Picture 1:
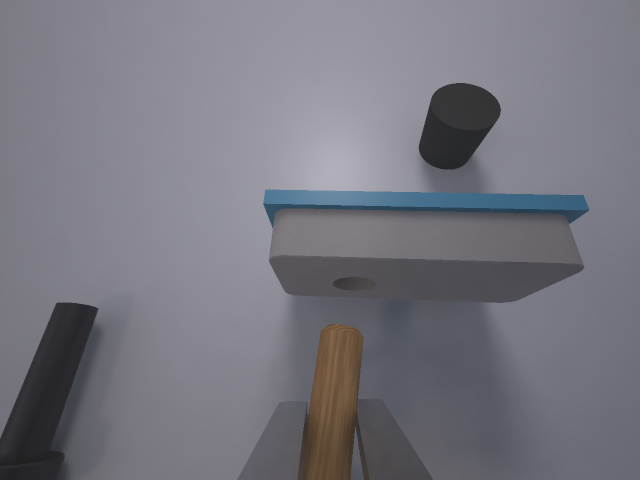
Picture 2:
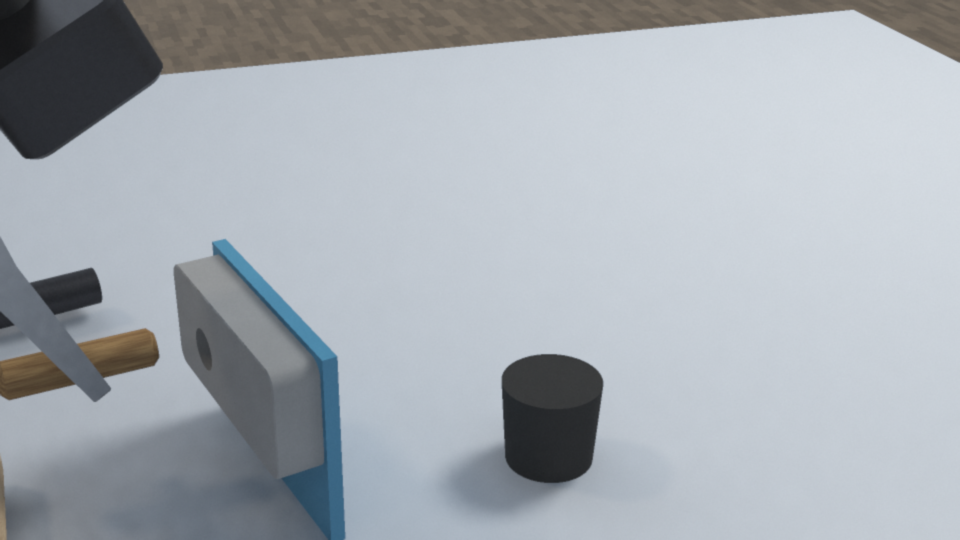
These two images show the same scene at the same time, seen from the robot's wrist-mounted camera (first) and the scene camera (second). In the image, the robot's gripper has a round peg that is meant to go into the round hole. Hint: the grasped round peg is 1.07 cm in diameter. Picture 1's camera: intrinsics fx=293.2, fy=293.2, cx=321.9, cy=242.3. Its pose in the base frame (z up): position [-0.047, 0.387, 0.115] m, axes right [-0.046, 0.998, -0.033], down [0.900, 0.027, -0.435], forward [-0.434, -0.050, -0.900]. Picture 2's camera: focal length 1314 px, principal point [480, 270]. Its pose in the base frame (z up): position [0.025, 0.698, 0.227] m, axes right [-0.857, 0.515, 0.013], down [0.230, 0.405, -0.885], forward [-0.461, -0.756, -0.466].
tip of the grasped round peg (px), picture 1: [342, 327]
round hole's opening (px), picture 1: [354, 284]
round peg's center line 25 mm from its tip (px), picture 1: [328, 444]
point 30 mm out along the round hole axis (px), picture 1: [354, 407]
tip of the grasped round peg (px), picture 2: [156, 345]
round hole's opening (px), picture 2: [203, 349]
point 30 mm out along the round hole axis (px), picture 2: [96, 378]
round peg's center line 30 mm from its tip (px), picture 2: [43, 371]
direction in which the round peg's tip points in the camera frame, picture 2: [0.91, -0.21, 0.36]
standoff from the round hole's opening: 12.3 mm
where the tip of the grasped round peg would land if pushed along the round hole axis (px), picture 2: [198, 334]
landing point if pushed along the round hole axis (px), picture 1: [343, 280]

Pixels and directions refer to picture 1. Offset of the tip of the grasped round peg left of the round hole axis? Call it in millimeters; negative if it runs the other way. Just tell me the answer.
2.9

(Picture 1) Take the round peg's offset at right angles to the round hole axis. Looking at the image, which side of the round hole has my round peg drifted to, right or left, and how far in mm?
Left, 2.9 mm

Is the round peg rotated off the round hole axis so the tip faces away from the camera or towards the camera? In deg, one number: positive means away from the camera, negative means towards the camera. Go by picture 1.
-1

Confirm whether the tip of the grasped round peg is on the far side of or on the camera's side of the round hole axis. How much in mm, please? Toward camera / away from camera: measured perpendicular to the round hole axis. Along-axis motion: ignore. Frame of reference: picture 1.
camera's side, 3.4 mm

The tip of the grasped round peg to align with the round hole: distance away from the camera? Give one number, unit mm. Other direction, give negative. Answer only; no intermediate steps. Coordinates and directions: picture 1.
3.4

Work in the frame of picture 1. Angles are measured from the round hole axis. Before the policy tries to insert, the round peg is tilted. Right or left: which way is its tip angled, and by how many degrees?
Right, 6 degrees

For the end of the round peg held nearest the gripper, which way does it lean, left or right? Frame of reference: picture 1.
left
